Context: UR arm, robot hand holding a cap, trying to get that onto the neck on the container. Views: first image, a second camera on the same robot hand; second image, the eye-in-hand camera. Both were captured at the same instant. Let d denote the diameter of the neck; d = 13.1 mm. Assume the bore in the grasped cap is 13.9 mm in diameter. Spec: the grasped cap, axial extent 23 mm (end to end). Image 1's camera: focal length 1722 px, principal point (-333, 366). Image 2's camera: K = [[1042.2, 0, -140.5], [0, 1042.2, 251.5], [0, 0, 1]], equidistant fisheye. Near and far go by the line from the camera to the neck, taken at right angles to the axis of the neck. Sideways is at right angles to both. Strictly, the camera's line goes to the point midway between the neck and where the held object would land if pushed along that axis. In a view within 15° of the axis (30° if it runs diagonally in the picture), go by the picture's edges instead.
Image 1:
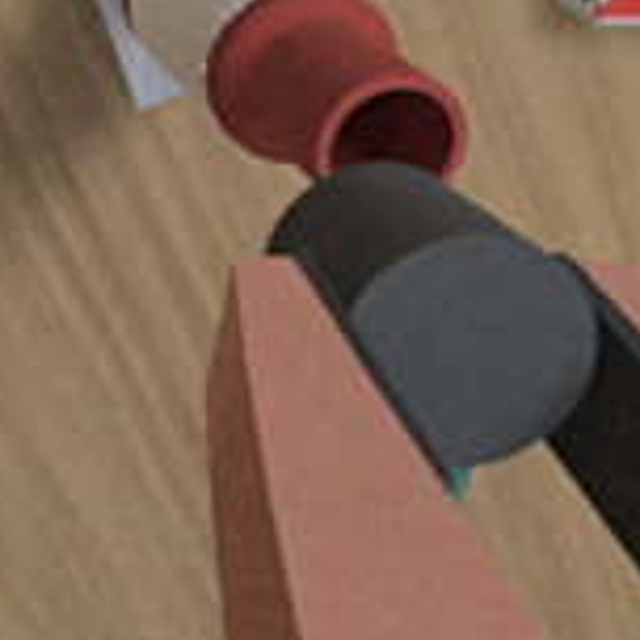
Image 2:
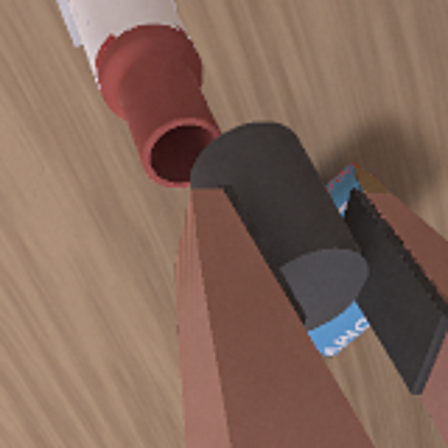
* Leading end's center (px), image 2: (245, 165)
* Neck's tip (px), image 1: (391, 148)
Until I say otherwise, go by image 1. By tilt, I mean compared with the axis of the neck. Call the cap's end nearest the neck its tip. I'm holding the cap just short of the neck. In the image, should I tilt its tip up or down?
Up
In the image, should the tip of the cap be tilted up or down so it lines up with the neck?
up
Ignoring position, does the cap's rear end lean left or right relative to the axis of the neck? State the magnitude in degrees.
Left, 6 degrees
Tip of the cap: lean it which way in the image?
Left
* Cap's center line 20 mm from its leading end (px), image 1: (449, 339)
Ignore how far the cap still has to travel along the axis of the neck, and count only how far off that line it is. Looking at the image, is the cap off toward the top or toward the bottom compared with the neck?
It's off toward the bottom of the image.
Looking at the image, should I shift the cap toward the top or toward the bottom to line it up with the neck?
Shift it toward the top of the image.
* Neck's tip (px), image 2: (184, 154)
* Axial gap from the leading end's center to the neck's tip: 11.1 mm
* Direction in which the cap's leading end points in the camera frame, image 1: [0.10, -0.32, 0.94]
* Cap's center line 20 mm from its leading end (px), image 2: (298, 274)
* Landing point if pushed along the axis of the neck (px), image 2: (223, 121)
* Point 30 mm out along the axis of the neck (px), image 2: (238, 291)
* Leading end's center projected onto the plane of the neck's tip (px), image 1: (320, 215)
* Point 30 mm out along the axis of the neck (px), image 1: (558, 285)
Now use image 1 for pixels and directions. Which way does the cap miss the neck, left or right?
left
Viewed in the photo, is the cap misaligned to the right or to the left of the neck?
Left
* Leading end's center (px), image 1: (368, 264)
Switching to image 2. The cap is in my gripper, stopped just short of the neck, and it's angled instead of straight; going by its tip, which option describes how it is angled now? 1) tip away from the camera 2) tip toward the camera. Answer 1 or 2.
2
